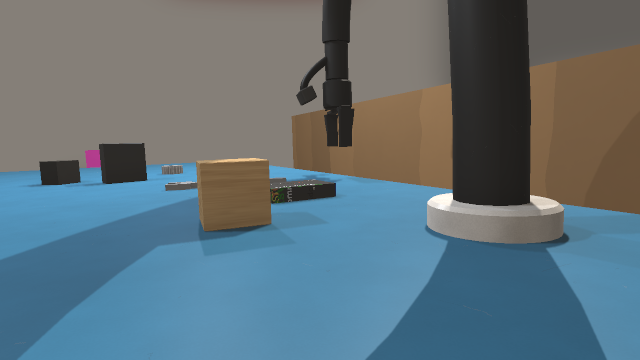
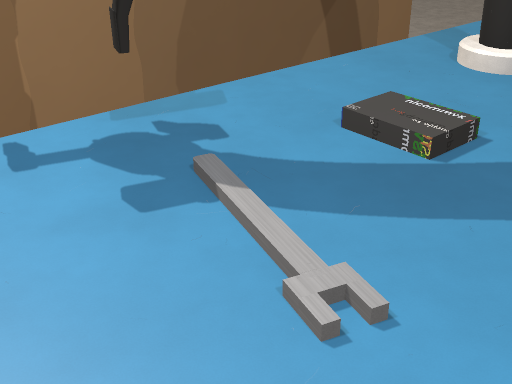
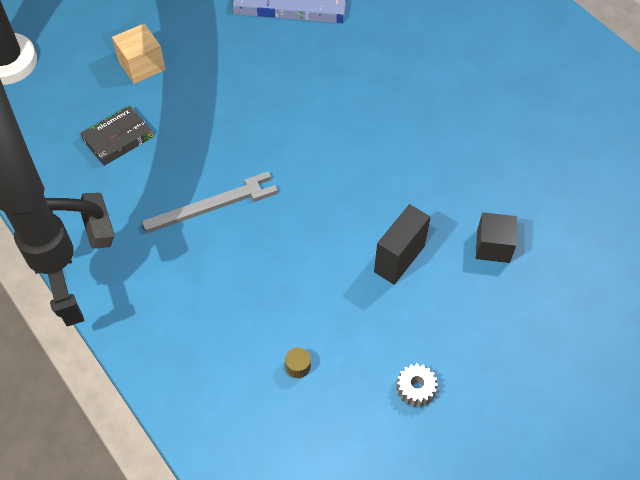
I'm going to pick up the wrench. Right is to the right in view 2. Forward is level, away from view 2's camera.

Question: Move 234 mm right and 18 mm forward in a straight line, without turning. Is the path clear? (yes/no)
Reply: yes
